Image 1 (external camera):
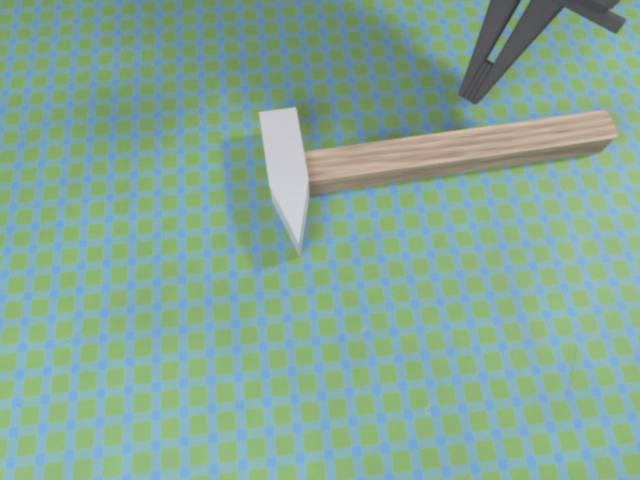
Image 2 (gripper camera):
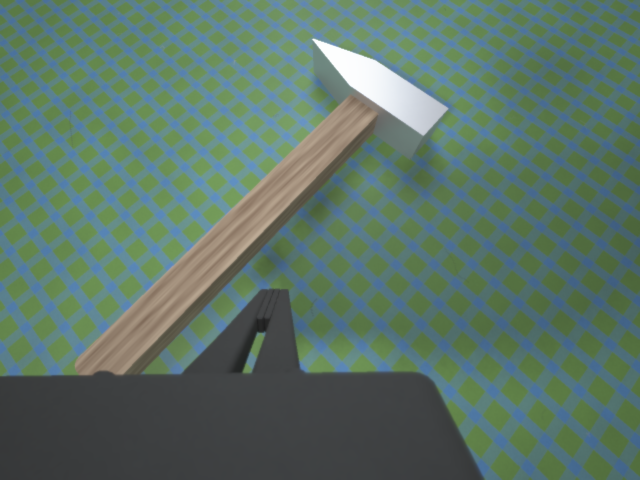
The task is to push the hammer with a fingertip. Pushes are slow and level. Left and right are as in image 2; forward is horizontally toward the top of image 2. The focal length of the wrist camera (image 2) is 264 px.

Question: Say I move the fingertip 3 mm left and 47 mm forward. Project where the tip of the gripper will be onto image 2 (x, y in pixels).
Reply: [273, 198]

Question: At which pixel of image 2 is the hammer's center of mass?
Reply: [364, 116]

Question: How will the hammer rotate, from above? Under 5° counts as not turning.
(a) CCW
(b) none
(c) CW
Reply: c

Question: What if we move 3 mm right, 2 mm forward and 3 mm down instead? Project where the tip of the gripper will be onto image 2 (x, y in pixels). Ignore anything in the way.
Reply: [282, 290]

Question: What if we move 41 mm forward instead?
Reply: [278, 211]
